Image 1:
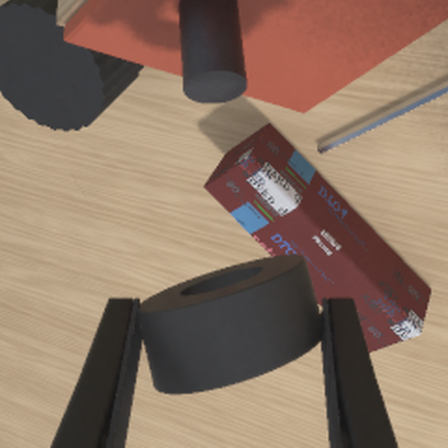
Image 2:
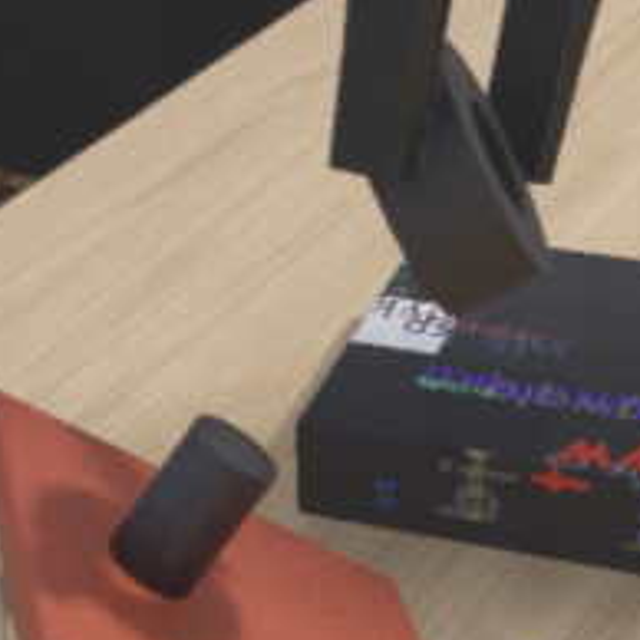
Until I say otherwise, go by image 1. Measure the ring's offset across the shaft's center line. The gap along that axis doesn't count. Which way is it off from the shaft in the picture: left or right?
Left
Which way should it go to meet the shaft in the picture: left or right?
Right
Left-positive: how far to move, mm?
-2.1 mm
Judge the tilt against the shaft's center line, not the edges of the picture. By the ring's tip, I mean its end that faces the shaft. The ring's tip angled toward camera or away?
toward
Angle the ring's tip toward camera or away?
away
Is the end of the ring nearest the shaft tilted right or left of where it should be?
left
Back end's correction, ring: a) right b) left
b
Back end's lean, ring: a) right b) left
a
